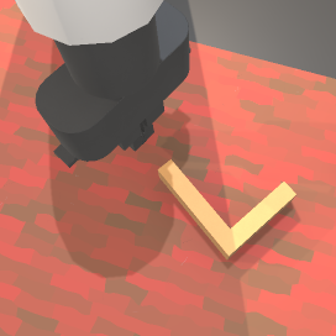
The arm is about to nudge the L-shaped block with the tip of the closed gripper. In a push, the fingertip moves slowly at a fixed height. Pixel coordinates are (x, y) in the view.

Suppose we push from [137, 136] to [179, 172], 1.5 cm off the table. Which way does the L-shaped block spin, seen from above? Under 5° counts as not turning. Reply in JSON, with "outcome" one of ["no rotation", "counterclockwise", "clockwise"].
{"outcome": "no rotation"}
